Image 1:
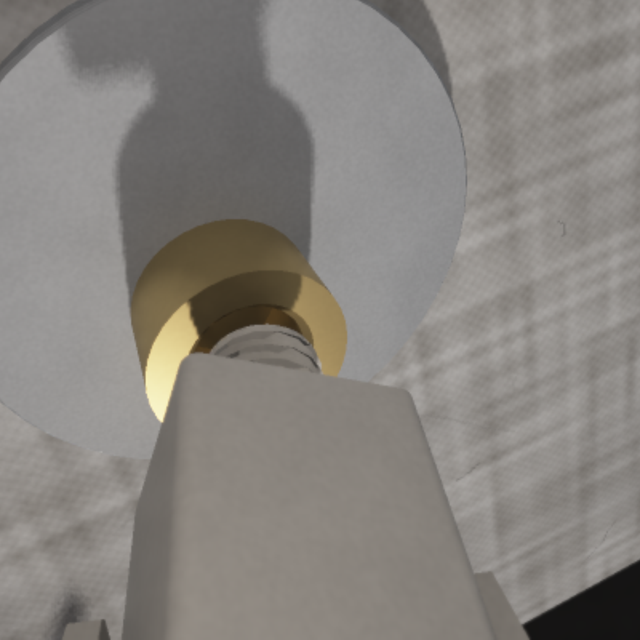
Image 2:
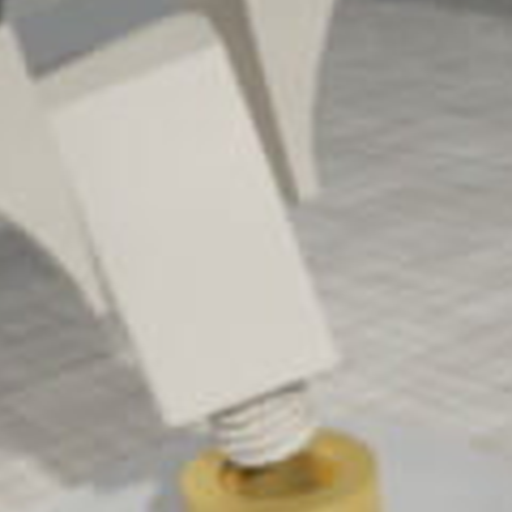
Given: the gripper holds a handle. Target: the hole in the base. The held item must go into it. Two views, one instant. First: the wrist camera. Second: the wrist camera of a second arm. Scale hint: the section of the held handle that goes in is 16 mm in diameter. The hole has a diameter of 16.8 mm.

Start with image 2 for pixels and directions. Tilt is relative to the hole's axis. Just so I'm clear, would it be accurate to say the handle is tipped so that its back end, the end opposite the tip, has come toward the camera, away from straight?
Yes
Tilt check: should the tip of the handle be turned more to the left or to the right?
left
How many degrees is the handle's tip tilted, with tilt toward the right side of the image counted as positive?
12°
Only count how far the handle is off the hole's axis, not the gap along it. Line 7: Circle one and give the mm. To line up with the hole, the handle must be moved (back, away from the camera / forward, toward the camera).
Forward, toward the camera, 2.4 mm
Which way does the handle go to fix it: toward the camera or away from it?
Toward the camera, 2.4 mm.
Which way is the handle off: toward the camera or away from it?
Away from the camera, 2.4 mm.
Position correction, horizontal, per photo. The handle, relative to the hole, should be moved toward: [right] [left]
Right
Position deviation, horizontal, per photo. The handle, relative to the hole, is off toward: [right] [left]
Left
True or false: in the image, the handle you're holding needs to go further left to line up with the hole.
False
